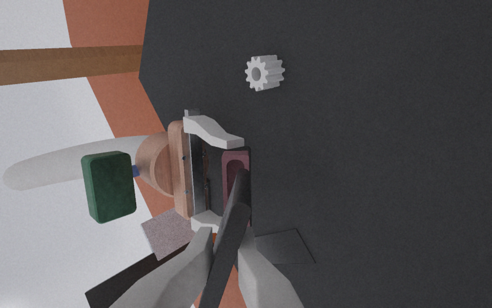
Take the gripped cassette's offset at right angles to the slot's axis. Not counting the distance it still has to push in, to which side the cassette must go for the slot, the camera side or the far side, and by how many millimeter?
To the camera side, 2.0 mm.
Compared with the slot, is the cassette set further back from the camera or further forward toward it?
Further back
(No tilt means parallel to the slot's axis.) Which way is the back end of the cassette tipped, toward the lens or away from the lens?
Toward the lens
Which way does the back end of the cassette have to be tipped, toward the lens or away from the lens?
Away from the lens
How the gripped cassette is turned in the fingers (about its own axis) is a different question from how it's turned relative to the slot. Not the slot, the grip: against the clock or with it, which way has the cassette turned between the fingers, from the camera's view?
with
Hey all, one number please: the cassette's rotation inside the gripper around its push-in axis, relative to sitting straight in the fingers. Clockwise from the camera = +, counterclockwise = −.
19°
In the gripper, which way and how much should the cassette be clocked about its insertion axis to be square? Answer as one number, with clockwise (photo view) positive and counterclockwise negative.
-19°
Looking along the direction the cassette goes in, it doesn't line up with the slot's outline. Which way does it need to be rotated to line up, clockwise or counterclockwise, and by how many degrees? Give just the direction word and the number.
counterclockwise 19
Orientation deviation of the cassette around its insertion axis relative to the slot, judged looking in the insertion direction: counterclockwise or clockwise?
clockwise
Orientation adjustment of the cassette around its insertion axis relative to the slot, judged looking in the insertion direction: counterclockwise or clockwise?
counterclockwise
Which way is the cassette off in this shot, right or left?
It's off to the left.
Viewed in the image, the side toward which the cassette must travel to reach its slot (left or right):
Right
